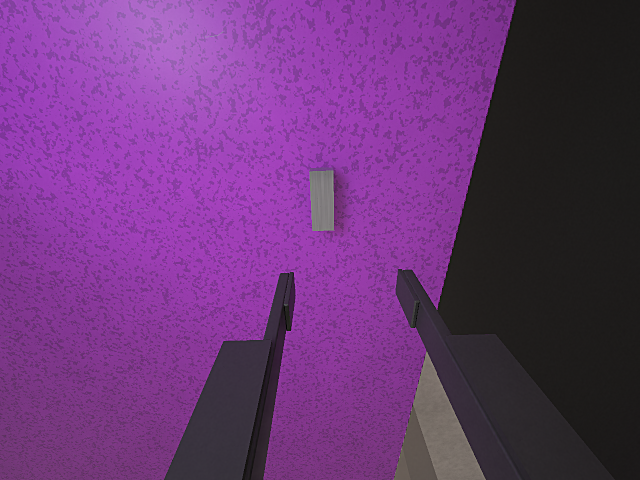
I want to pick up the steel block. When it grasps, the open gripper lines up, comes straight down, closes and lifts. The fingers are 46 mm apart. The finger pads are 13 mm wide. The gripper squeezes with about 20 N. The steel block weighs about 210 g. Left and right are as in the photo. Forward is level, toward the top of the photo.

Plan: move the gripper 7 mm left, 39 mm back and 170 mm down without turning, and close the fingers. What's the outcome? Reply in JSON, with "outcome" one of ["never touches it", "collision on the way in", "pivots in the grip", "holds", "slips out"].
{"outcome": "holds"}
